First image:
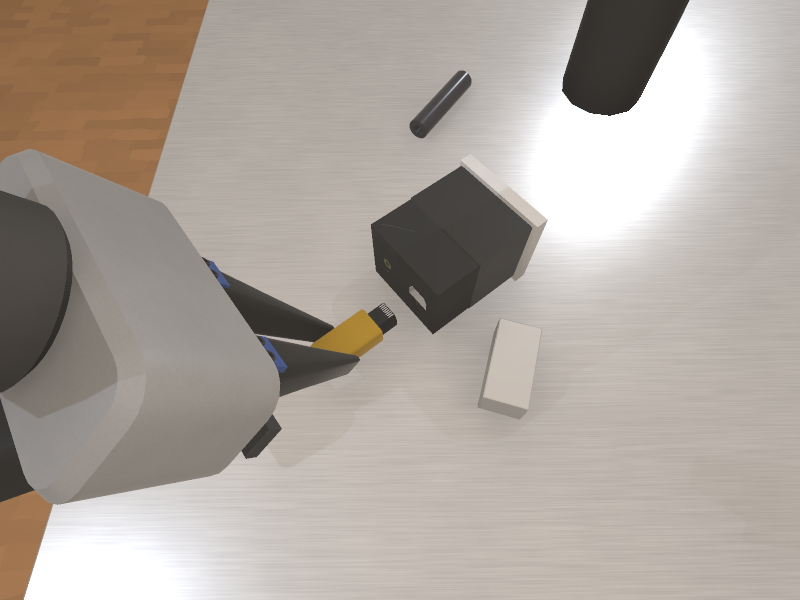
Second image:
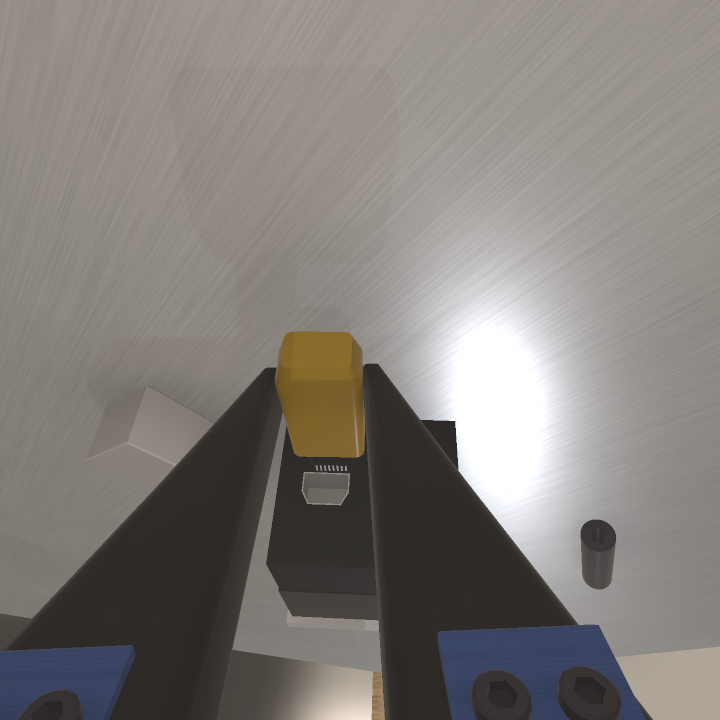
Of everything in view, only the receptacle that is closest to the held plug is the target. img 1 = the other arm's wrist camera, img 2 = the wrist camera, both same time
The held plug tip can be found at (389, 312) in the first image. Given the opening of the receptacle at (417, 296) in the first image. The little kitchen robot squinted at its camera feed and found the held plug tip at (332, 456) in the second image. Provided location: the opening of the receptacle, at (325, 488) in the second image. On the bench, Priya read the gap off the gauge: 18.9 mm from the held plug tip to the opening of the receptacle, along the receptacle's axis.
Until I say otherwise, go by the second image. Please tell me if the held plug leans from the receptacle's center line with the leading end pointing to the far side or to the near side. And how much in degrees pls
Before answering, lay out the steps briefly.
Leading end at (332, 456)
50 mm back along its center line: (318, 359)
If it were straight, that would be at (320, 359)
The difference has a component of 0.3 px to the near side
At about 3.4 px/mm, that's 0.3 / 3.4 = 0.1 mm
Its tail end leans asin(0.1 / 50) = 0° that way
=> 0 deg
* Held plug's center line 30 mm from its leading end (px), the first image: (348, 341)
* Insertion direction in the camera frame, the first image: [0.79, -0.55, 0.28]
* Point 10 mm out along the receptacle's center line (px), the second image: (323, 475)
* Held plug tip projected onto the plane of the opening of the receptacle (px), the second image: (336, 481)
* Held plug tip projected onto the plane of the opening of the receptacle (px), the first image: (414, 294)
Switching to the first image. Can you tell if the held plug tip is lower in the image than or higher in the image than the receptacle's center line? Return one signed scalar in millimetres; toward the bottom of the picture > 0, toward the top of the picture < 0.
-2.3
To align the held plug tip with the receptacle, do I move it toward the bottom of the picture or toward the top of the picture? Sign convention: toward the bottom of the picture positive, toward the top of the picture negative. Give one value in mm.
2.3
